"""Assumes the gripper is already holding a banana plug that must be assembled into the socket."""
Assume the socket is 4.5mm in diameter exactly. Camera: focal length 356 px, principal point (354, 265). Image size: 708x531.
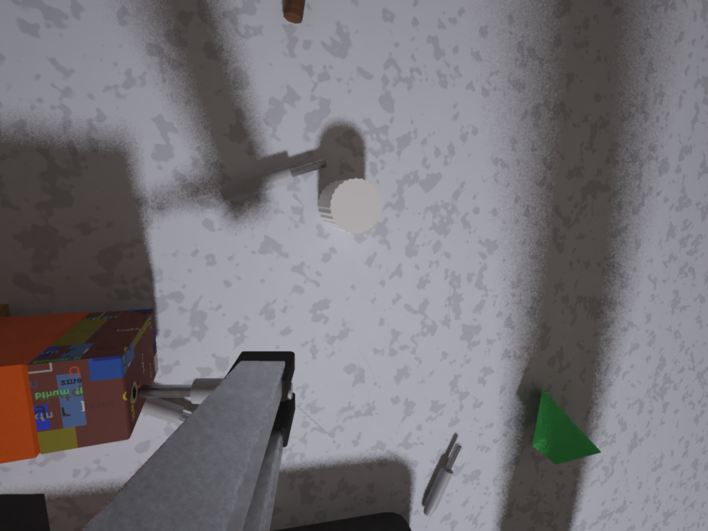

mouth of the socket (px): (134, 392)
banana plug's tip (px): (140, 390)
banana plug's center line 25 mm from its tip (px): (216, 390)
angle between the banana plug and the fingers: 90°
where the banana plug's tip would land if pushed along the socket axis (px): (134, 391)

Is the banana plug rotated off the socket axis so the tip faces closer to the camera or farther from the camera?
farther

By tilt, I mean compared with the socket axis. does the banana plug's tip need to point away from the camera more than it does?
no

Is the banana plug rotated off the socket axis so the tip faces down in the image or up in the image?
up

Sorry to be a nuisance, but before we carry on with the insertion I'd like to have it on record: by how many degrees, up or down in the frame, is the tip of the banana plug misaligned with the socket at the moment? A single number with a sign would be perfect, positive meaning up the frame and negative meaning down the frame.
+7°
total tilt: 17°
